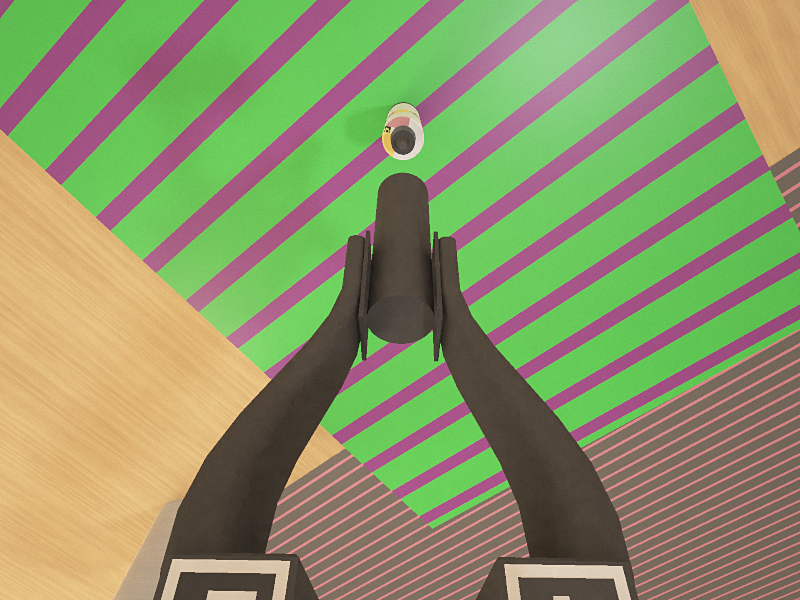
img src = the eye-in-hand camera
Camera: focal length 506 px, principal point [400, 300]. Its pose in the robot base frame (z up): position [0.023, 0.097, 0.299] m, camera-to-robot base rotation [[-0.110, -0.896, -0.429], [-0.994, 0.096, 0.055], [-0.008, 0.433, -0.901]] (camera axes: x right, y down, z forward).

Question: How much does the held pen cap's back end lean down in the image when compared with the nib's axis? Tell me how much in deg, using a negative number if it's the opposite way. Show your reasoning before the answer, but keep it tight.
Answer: Leading end at [402, 195]
50 mm back along its center line: [400, 310]
If it were straight, that would be at [402, 253]
The difference has a component of 60.8 px down in the image
At about 4.18 px/mm, that's 60.8 / 4.18 = 14.5 mm
Its back end leans asin(14.5 / 50) = 17° that way, so its leading end points up in the image
Answer: 17
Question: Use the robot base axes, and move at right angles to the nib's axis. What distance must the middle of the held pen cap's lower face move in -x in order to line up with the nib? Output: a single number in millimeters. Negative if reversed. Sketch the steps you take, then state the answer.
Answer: Move right ≈ -0.1 mm, along [-0.11, -0.99, 0.00]
Move down in the image ≈ -4.3 mm, along [-0.99, 0.11, 0.00]
x: -0.1 × -0.11 + -4.3 × -0.99 = 4.3 mm
Answer: -4.3
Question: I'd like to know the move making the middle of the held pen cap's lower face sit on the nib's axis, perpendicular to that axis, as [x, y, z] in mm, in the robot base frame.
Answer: [4.3, -0.3, 0.0]
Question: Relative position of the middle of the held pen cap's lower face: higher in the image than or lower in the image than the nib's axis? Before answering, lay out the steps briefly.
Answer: Leading end at [402, 195], nib at [403, 145]
Gap along the axis ≈ 66.2 mm
Pushed straight on, it lands at [403, 156]
Its miss has a component of 10.7 px down in the image
Scale that way ≈ 2.47 px/mm
Offset = 10.7 / 2.47 = 4.3 mm
Answer: lower
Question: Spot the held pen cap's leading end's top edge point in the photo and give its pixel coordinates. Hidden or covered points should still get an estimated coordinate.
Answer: [402, 172]
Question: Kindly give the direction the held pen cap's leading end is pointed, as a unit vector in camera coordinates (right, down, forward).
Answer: [0.01, -0.68, 0.74]
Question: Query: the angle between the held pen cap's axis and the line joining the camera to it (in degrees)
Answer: 31
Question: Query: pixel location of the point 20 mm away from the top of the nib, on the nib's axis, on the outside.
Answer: [402, 153]
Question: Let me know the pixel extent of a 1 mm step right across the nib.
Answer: 2.4
